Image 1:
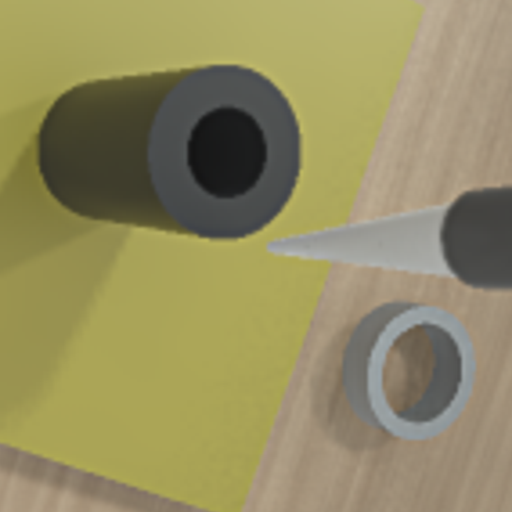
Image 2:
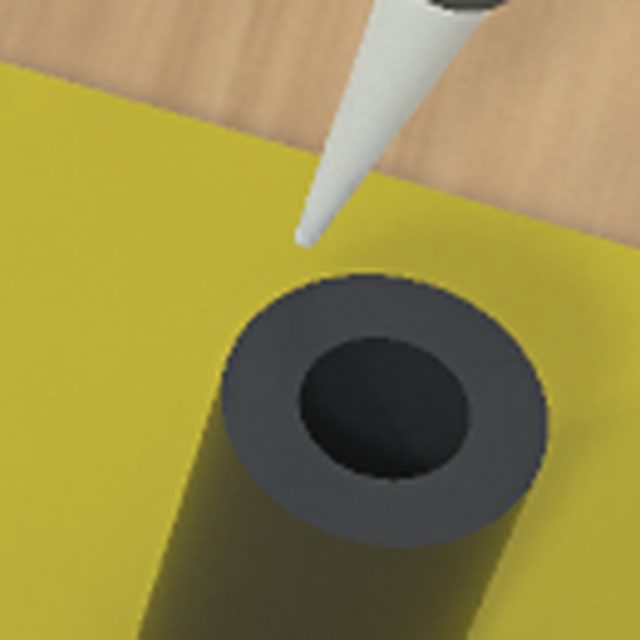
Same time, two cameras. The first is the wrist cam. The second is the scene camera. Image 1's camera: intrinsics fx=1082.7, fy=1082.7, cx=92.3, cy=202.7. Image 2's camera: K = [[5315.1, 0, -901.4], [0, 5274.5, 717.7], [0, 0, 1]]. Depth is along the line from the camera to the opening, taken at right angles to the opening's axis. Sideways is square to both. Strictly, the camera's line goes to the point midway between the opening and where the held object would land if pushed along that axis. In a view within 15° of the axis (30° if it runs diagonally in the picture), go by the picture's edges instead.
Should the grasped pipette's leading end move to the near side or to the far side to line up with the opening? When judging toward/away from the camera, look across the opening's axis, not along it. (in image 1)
near side
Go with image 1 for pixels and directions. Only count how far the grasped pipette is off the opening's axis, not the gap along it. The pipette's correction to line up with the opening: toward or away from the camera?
Toward
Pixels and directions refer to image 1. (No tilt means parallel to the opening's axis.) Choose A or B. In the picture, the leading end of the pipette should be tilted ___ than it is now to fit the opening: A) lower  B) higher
B
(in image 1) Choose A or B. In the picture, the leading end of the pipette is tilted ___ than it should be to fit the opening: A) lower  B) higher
A
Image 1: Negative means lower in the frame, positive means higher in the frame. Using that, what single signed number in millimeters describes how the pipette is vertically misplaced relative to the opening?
-14.0 mm
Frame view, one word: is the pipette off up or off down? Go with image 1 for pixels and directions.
down
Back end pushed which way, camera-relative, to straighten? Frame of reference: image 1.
Away from the camera.
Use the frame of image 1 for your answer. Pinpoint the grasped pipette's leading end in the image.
(272, 247)
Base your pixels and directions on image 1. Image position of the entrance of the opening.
(227, 152)
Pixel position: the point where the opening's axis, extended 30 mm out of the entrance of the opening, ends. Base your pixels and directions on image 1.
(343, 155)
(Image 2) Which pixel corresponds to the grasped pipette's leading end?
(306, 237)
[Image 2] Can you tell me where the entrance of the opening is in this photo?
(384, 408)
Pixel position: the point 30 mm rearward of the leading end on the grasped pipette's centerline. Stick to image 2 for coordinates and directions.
(399, 61)
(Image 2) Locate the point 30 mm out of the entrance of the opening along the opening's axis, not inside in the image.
(460, 207)
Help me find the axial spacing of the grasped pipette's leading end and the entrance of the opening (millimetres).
4.7 mm
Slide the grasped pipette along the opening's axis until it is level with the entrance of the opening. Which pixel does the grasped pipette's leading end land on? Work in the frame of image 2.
(295, 268)
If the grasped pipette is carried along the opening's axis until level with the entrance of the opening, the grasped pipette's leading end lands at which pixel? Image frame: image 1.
(256, 244)
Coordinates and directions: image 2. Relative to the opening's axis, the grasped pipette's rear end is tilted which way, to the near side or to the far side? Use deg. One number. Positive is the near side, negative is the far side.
5
